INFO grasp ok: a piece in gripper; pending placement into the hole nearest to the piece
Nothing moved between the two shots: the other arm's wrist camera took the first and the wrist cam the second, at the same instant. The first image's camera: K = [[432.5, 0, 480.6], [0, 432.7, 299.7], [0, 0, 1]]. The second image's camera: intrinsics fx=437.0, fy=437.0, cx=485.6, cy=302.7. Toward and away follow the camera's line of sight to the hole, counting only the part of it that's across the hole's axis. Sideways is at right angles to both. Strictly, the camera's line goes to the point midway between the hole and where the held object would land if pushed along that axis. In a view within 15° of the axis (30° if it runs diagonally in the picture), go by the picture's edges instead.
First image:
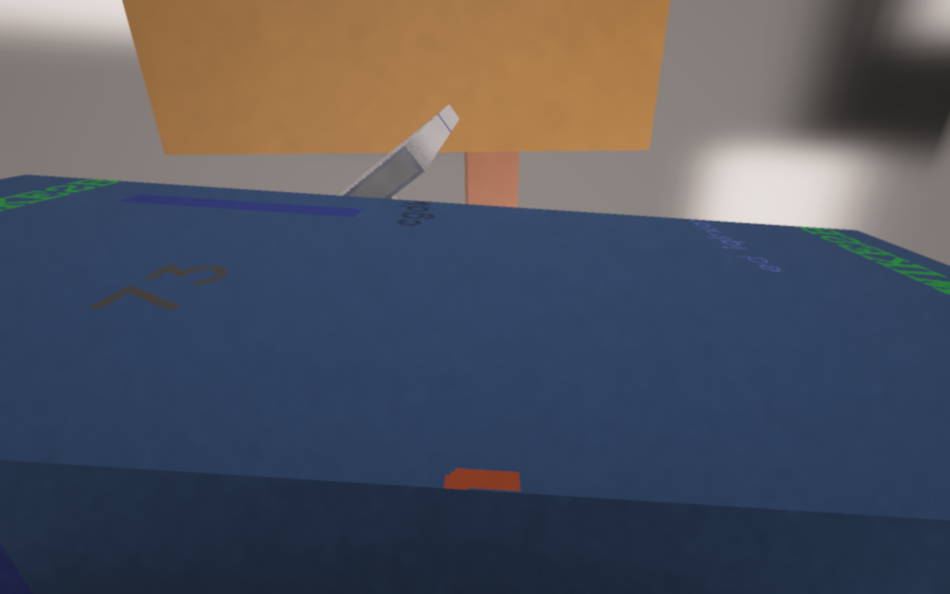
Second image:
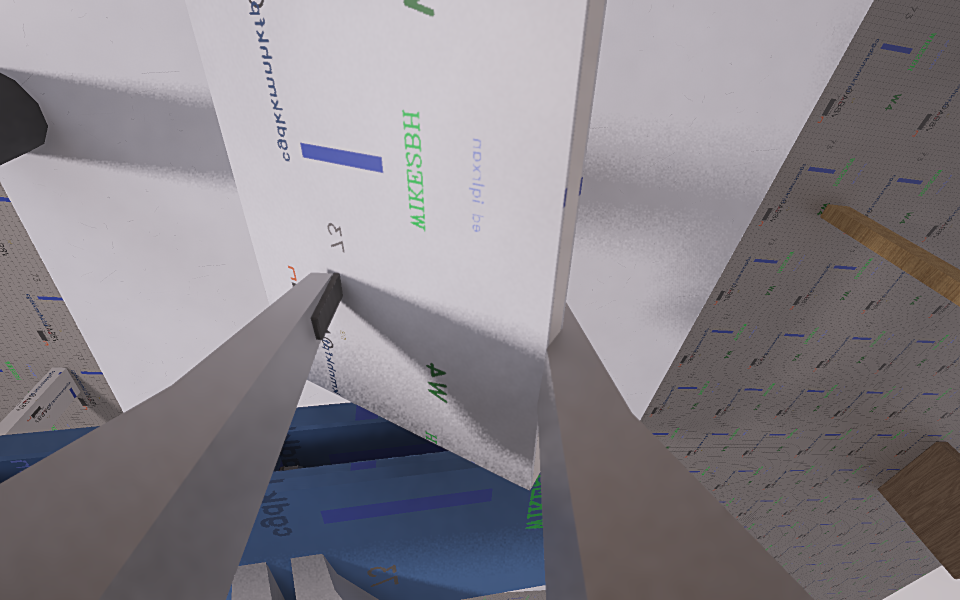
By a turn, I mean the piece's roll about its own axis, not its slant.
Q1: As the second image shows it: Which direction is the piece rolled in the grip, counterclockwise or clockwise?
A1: clockwise
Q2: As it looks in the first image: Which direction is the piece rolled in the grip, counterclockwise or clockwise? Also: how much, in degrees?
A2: 28.5 degrees counterclockwise
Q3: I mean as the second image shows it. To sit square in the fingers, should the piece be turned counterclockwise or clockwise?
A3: counterclockwise
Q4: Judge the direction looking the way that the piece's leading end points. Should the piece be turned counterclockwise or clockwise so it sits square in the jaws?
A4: counterclockwise
